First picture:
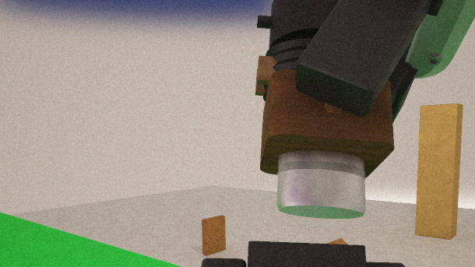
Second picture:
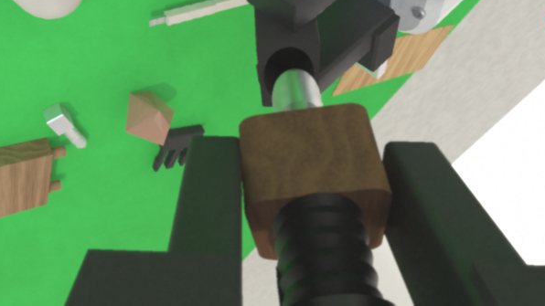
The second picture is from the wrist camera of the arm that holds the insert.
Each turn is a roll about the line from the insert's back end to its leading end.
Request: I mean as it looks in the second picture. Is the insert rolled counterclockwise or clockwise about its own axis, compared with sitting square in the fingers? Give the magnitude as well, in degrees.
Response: 10° counterclockwise
